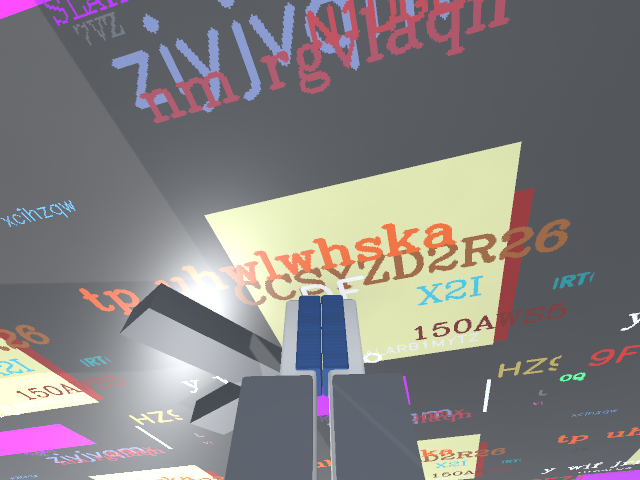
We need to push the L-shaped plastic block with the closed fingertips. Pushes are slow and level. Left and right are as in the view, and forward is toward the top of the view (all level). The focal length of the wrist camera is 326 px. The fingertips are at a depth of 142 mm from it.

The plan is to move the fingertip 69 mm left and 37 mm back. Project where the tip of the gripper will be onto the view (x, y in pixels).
(182, 358)

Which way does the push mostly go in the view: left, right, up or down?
left

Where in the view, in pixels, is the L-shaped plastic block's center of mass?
(234, 374)

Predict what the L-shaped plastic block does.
It slides, and turns counterclockwise by about 40° (seen from above).

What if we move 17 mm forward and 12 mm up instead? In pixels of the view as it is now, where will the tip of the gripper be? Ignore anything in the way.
(321, 308)

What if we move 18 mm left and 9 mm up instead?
(278, 328)

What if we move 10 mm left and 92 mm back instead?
(303, 406)

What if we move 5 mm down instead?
(320, 301)
